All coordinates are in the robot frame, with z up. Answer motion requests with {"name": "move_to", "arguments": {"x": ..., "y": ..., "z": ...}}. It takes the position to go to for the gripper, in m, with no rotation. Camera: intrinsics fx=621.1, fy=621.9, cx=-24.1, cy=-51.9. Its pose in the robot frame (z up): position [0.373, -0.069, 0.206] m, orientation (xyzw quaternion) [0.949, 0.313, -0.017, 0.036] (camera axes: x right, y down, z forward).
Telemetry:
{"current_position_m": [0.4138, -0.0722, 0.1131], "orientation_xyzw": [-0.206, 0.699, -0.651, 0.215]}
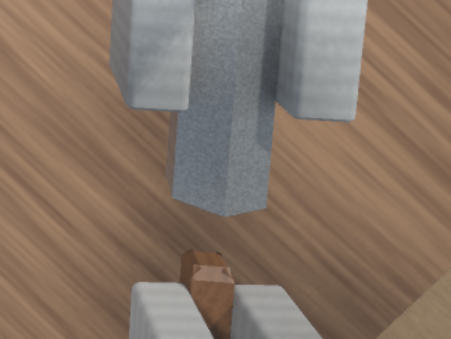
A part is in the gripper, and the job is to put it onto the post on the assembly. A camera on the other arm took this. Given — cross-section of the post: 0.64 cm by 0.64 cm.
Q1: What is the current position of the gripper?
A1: [0.4138, -0.0722, 0.1131]
